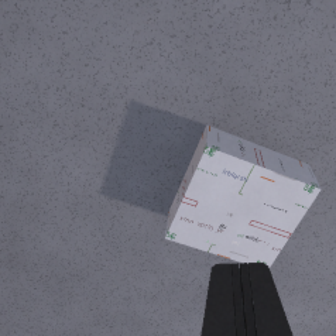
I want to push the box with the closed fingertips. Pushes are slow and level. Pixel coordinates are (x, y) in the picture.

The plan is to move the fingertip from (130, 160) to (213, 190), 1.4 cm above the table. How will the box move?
It slides along with almost no turn.

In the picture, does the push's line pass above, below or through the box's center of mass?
Through it

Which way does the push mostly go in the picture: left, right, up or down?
right
